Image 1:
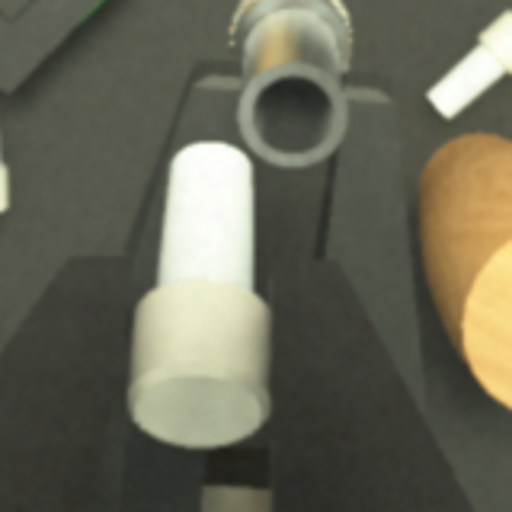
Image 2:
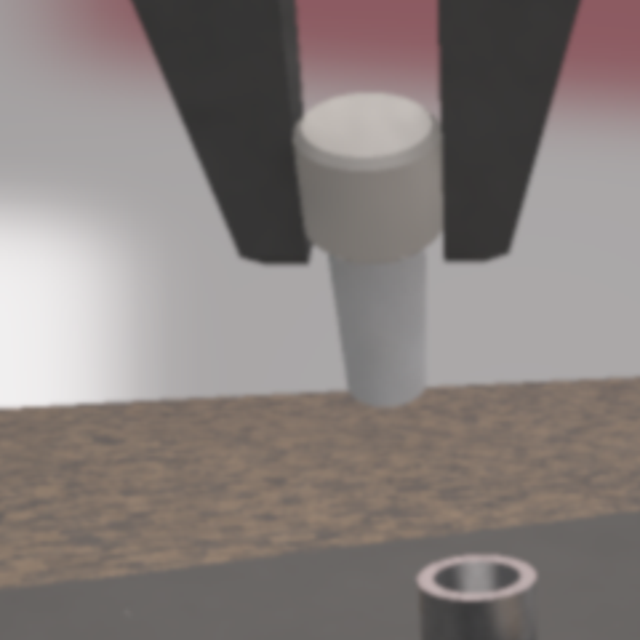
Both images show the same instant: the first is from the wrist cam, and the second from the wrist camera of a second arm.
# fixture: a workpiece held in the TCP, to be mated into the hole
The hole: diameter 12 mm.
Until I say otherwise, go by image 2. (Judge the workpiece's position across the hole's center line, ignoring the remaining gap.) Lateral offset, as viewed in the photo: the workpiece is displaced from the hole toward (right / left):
Left
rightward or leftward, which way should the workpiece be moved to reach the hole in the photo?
rightward
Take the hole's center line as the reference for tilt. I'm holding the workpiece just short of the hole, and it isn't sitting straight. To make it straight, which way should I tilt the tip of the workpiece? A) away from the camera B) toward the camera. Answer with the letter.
B
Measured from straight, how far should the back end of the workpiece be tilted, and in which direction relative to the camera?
28°, away from the camera
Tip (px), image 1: (211, 171)
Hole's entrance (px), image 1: (293, 115)
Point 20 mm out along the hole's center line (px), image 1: (294, 158)
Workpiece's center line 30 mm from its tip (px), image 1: (200, 367)
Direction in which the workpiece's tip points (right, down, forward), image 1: [0.01, -0.69, 0.72]
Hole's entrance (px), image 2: (476, 576)
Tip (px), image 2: (387, 380)
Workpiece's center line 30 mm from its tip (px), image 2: (370, 172)
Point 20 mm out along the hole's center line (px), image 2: (472, 433)
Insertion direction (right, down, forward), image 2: [0.02, 0.96, 0.29]
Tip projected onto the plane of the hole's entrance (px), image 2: (398, 578)
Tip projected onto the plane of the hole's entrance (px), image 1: (220, 110)
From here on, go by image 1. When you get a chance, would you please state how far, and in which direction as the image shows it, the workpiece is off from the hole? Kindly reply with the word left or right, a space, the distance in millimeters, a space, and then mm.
left 10.7 mm
